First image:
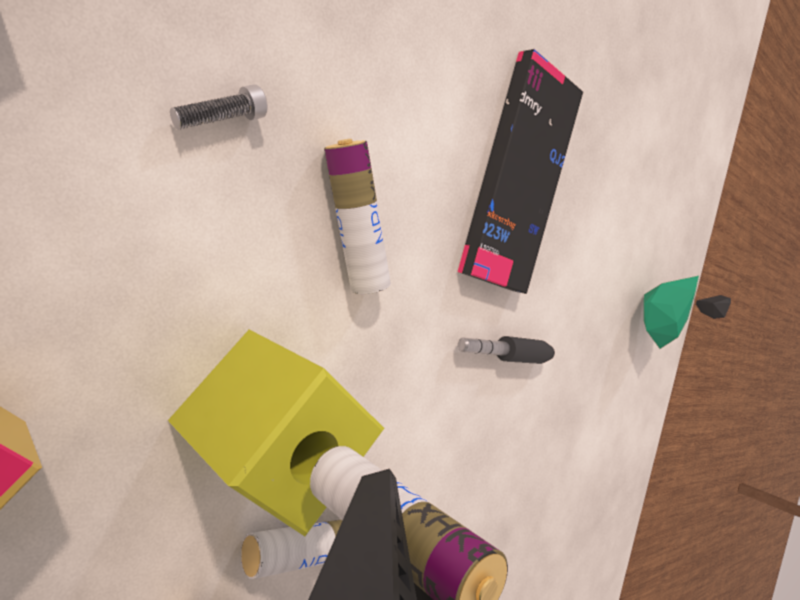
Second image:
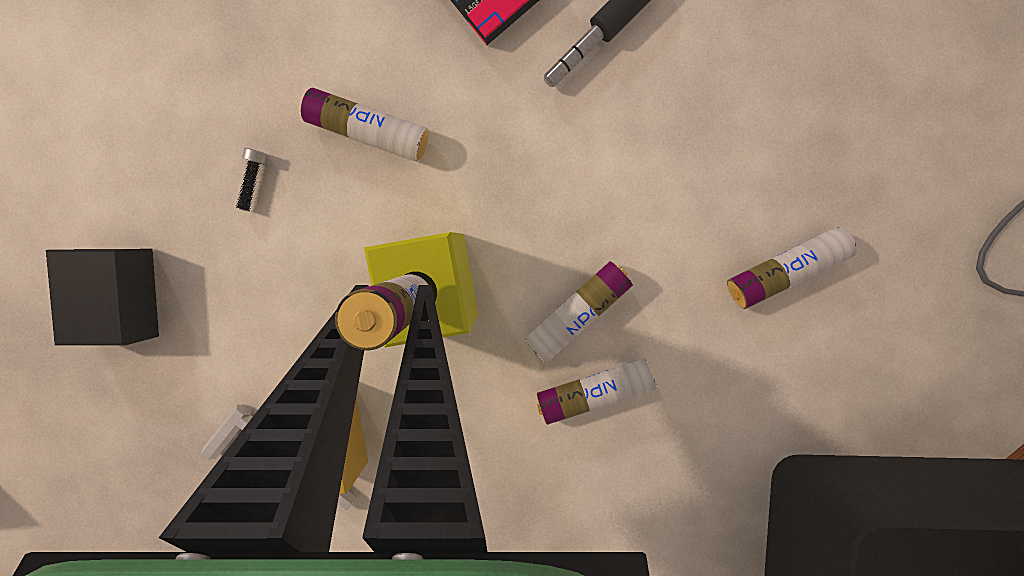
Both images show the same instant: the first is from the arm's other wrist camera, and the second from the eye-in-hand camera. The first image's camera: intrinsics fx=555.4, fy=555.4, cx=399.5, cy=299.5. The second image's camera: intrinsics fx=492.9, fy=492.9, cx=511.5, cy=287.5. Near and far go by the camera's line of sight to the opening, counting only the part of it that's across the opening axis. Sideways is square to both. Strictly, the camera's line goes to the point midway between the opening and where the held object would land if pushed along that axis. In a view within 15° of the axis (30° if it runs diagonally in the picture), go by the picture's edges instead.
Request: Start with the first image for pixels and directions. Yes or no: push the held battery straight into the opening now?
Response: Yes. It's lined up and straight, so slide it straight in.
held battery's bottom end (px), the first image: [334, 473]
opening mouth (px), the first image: [315, 457]
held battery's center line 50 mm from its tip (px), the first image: [484, 588]
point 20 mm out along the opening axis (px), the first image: [359, 491]
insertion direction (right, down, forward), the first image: [-0.63, -0.18, 0.75]
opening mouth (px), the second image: [416, 292]
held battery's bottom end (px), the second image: [410, 296]
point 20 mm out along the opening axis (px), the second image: [403, 299]
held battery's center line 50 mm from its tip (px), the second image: [365, 320]
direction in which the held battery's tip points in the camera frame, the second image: [0.00, -0.09, 1.00]
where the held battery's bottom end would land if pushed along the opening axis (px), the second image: [416, 293]
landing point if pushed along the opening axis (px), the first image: [314, 458]
